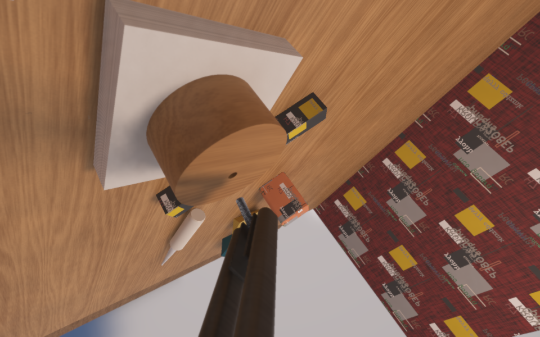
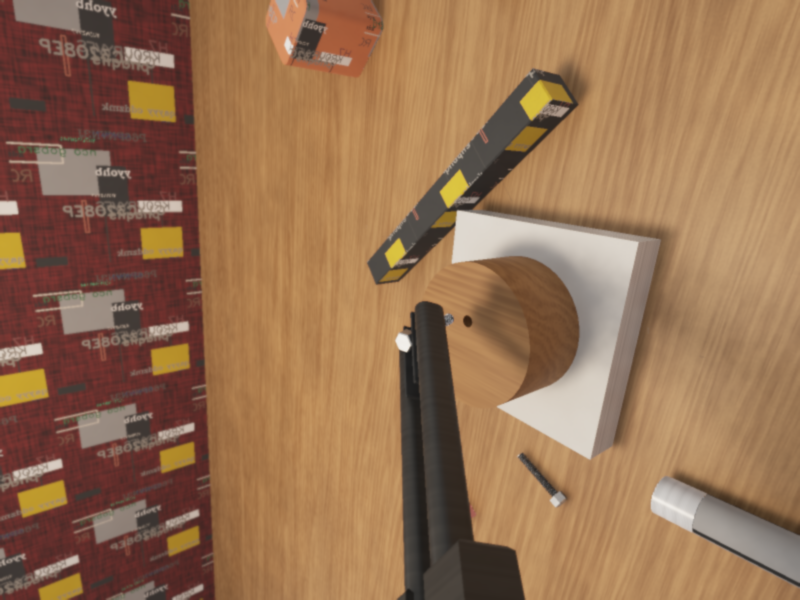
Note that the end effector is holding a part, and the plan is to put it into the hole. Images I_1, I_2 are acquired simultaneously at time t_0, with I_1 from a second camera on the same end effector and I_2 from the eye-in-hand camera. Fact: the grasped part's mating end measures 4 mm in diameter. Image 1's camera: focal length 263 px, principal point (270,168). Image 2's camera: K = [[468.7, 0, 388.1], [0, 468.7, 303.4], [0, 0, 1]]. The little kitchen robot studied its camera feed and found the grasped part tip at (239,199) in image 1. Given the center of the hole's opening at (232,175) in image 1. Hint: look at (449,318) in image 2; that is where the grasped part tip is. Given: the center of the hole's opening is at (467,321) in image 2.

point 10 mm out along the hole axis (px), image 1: (243,191)
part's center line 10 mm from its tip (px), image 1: (247,216)
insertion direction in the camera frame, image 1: [-0.54, -0.77, 0.34]
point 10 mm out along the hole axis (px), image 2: (449,325)
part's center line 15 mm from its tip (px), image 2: (425,331)
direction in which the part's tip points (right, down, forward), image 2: [0.66, -0.27, 0.70]
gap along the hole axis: 11.5 mm
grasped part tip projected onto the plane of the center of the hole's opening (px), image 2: (471,313)
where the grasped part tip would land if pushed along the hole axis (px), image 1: (227,180)
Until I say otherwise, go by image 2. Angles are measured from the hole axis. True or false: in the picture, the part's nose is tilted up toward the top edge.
True
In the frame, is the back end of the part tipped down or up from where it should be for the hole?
down
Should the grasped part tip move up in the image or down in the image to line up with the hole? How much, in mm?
2.5 mm down
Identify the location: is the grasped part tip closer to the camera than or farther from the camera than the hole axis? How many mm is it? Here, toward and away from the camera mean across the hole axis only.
2.9 mm closer
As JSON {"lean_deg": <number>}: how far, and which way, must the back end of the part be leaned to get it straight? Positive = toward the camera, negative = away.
{"lean_deg": -8}
